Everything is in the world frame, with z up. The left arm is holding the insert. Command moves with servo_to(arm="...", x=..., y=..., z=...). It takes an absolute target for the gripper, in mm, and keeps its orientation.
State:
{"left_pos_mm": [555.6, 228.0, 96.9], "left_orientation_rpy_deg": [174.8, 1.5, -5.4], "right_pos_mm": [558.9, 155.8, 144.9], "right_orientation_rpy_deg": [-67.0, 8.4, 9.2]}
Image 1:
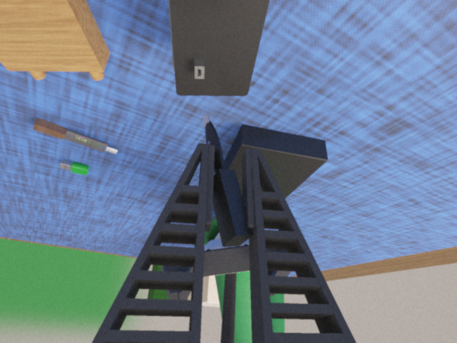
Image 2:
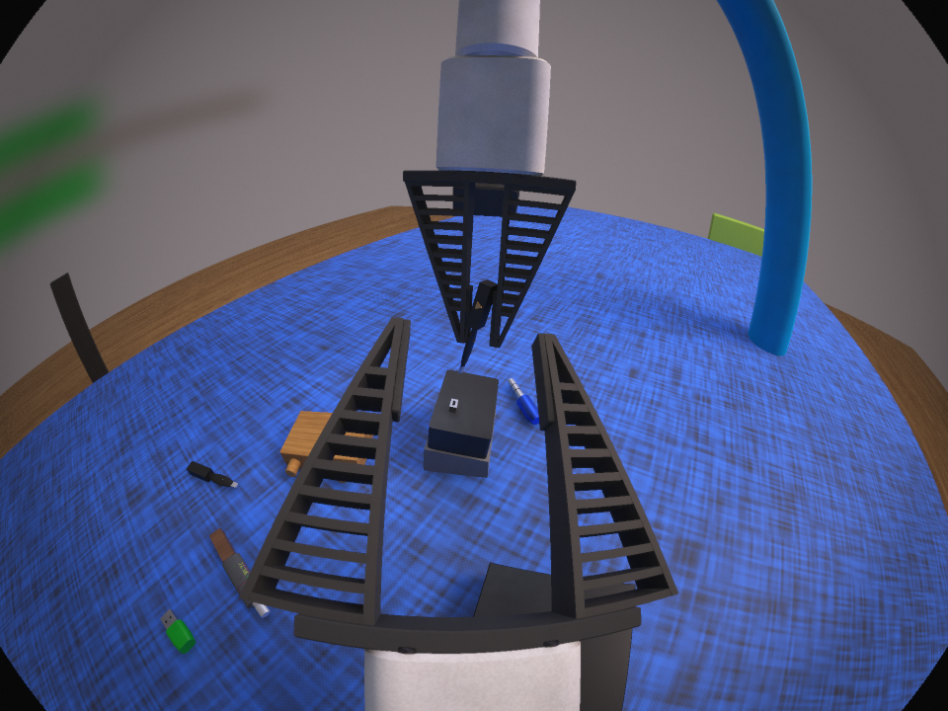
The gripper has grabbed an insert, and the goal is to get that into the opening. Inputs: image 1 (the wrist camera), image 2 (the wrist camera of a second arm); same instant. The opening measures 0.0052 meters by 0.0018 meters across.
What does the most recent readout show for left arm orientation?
[174.8, 1.5, -5.4]

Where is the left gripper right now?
[555.6, 228.0, 96.9]
